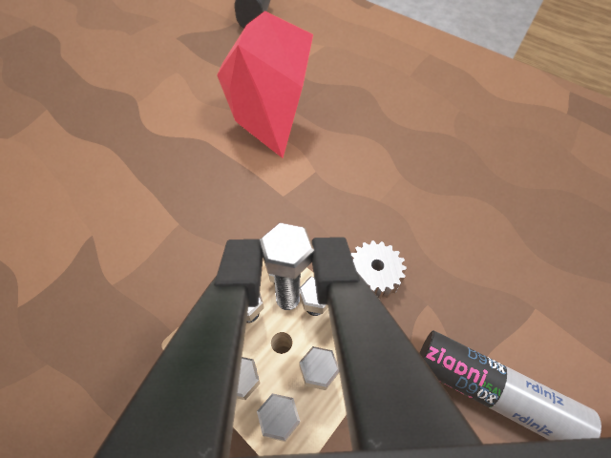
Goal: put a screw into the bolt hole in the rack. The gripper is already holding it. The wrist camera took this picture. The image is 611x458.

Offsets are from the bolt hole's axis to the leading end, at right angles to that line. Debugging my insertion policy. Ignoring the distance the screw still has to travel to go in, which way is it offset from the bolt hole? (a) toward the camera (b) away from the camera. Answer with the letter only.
b
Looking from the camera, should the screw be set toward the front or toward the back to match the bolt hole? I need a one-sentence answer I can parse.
It should be set toward the front.
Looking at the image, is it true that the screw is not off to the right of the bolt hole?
No
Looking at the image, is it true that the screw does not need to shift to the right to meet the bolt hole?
Yes
